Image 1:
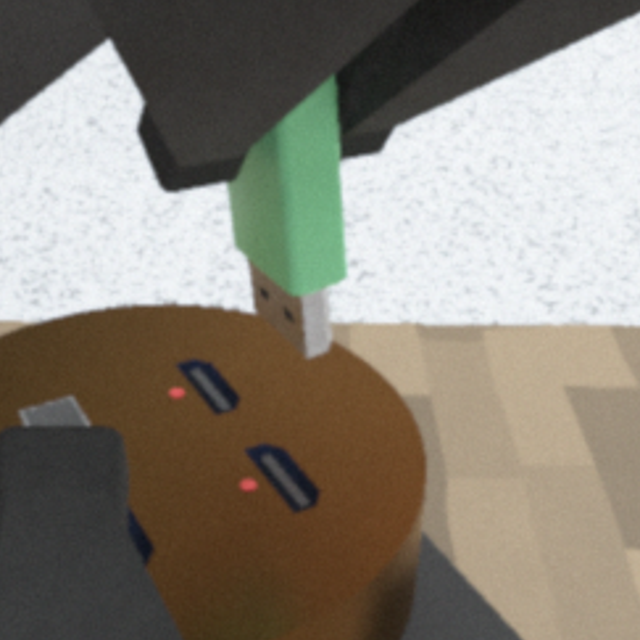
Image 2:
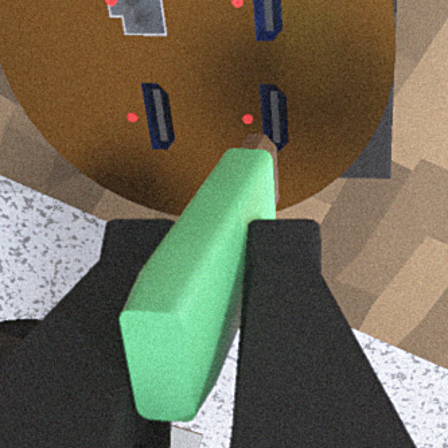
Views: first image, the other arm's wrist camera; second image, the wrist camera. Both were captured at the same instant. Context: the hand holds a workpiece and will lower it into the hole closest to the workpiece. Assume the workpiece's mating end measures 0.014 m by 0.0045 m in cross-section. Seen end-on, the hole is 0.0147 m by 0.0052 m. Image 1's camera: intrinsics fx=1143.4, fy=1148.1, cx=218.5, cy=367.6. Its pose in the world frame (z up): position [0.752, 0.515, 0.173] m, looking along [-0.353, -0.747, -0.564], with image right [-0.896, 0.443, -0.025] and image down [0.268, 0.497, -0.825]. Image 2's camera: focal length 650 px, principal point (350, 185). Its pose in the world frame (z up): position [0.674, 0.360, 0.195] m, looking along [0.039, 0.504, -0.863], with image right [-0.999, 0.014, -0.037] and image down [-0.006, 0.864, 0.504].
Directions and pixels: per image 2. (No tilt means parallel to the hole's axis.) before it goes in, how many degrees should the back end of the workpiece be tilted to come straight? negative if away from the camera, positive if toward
-2°
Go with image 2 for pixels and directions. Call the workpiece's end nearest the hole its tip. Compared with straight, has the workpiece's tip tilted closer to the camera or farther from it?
Farther from the camera.
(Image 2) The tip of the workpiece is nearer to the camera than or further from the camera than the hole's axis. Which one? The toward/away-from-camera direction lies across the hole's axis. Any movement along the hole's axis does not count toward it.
Nearer
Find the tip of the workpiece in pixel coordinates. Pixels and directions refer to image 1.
(295, 328)
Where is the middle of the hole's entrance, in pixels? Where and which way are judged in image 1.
(285, 474)
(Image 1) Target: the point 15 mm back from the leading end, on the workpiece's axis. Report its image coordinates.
(284, 217)
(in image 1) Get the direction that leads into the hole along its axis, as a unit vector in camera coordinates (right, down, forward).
[0.03, 0.83, 0.56]
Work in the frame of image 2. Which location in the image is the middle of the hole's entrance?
(274, 118)
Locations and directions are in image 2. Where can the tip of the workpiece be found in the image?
(265, 171)
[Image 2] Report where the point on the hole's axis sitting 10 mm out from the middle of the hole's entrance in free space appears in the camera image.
(267, 141)
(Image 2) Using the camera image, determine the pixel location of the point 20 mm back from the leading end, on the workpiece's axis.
(232, 231)
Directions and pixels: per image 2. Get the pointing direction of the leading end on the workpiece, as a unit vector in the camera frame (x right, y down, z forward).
[0.11, -0.45, 0.89]
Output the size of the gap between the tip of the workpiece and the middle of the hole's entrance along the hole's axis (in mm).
22
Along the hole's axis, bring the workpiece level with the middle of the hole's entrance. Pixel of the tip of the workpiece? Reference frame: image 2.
(281, 117)
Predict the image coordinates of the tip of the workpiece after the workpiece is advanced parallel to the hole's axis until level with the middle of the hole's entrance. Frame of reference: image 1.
(293, 470)
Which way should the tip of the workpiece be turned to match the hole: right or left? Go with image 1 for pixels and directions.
Left
